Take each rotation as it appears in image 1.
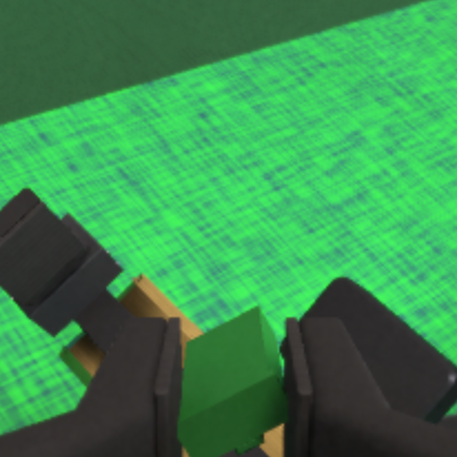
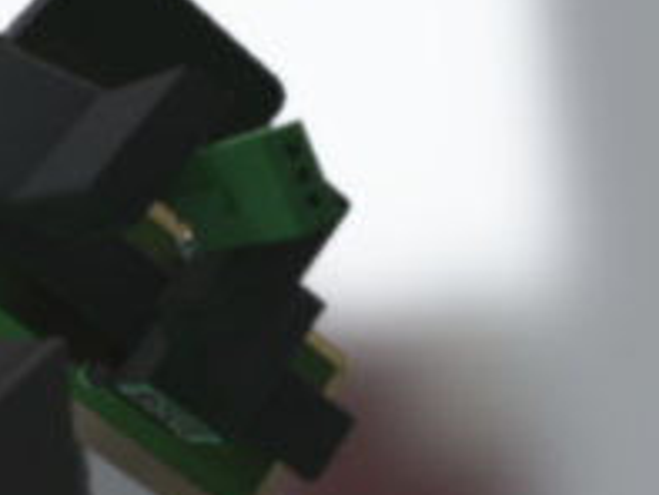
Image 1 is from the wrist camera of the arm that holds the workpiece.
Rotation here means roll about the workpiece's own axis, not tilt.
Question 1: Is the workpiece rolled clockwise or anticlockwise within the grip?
Anticlockwise
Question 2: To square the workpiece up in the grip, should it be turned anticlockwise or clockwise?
Clockwise
